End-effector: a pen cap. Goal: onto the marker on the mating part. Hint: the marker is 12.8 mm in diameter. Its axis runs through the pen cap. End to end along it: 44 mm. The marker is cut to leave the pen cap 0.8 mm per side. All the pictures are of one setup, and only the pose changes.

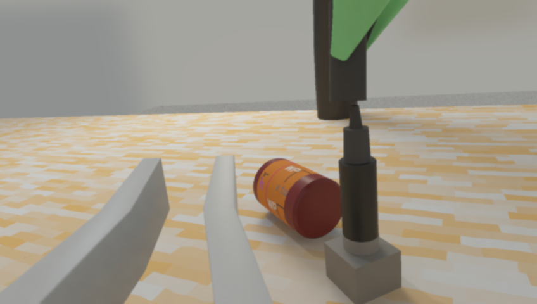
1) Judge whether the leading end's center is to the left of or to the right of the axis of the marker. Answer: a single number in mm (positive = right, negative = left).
-2.9
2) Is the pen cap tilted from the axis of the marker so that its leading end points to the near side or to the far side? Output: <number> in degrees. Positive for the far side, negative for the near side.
-9.6
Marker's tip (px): [354, 105]
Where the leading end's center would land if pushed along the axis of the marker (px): [348, 105]
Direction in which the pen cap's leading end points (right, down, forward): [0.03, 0.99, 0.12]

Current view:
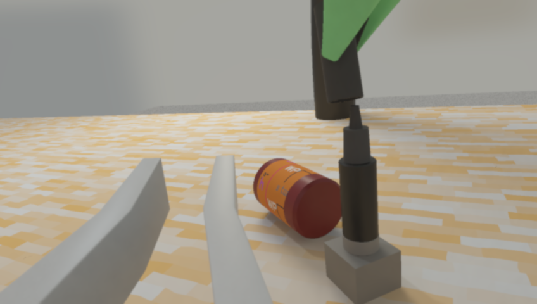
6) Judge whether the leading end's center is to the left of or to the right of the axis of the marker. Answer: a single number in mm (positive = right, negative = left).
-4.0
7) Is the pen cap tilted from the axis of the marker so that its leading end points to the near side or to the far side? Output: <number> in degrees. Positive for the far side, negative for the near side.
-14.3
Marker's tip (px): [354, 105]
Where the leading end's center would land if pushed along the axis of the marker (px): [345, 105]
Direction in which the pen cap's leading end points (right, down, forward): [0.15, 0.99, 0.01]

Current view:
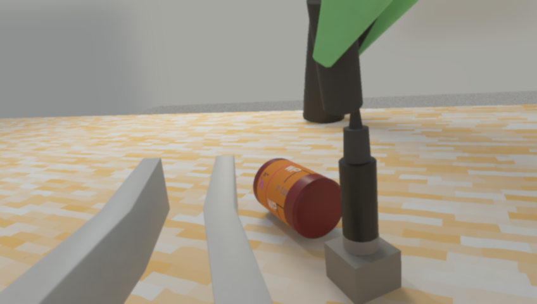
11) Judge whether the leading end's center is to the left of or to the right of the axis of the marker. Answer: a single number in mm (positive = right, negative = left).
-5.0
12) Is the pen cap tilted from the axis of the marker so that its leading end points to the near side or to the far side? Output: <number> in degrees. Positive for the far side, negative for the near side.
20.2
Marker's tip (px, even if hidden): [354, 105]
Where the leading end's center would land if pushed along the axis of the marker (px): [343, 112]
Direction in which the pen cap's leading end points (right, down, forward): [0.22, 0.80, 0.56]

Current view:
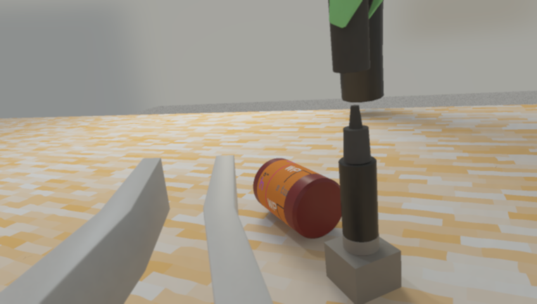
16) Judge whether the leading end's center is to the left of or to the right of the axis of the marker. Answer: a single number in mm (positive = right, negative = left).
-0.9
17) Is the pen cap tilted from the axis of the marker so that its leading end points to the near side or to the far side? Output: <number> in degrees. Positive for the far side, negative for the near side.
4.9
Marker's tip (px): [354, 105]
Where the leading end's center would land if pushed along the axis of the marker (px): [352, 104]
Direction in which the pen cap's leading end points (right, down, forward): [0.13, 0.93, 0.35]
